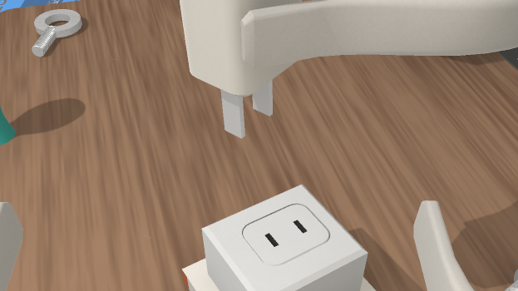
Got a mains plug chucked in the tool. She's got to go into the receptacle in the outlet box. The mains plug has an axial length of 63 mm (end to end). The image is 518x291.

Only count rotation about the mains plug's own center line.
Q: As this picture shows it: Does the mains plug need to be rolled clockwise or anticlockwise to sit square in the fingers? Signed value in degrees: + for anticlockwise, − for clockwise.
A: -32
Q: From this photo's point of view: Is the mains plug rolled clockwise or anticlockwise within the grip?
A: Anticlockwise
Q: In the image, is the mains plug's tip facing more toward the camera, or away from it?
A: Away
